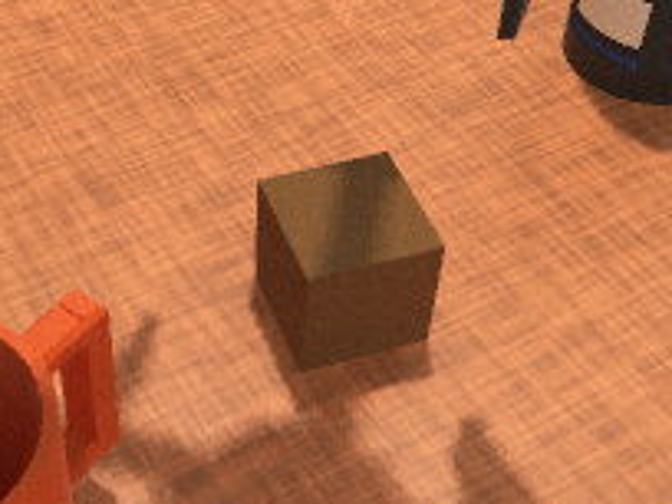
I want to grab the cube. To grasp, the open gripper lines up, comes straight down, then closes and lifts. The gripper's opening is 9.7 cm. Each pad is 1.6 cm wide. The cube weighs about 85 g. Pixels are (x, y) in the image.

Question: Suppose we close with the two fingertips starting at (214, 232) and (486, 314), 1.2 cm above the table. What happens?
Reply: It's held firmly, and lifts cleanly.
